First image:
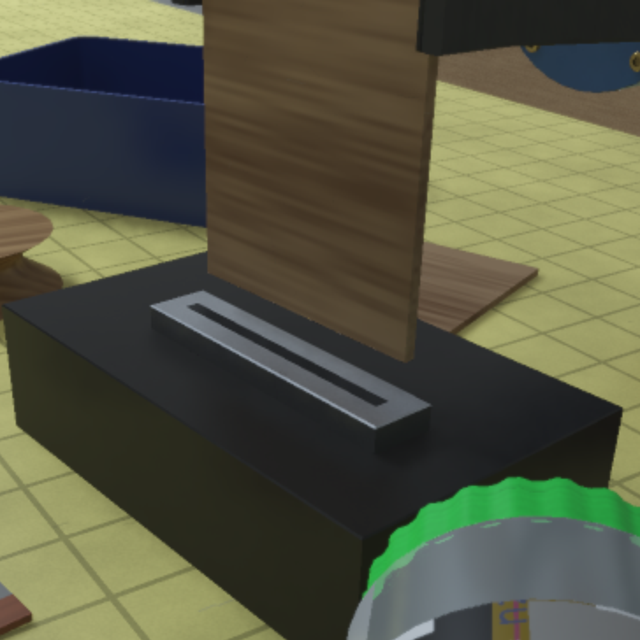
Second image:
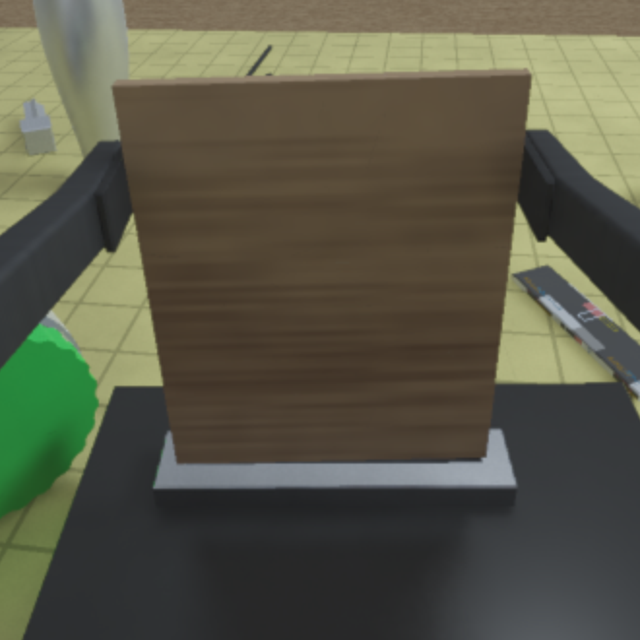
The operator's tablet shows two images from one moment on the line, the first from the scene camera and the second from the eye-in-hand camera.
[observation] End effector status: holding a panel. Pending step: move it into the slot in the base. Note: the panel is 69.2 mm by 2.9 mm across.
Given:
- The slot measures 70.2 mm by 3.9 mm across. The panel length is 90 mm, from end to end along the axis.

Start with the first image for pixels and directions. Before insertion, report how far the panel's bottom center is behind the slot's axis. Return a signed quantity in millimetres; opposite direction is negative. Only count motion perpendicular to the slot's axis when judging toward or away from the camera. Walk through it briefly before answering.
The first image: bottom at [301, 312], slot at [278, 349]
The second image: bottom at [330, 456], slot at [333, 456]
Let g be the gap along the axis, d the offset away from the first image's camera, and s the offset to the right in the first image
s ≈ 5.4 mm
In the first image it looks 8.9 mm out along the axis: 0.9 g + 0.43 d - 0.01 s = 8.9
In the second image it looks 0.2 mm out along the axis: 0.66 g - 0.5 d - 0.56 s = 0.2
Solving: g = 8.0 mm, d = 4.1 mm
Answer: 4.1

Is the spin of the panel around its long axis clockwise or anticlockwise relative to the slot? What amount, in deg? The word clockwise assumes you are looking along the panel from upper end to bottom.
1 deg anticlockwise
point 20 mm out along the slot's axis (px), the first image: [279, 271]
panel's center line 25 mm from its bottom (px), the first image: [304, 211]
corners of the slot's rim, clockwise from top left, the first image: [185, 306], [197, 302], [388, 401], [376, 406]
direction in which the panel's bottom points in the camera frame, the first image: [-0.02, 0.87, 0.49]
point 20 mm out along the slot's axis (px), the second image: [331, 394]
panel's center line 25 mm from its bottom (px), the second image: [328, 372]
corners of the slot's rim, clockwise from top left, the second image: [188, 451], [479, 449], [482, 462], [185, 464]
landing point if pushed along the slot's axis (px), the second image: [331, 480]
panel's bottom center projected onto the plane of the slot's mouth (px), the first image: [301, 343]
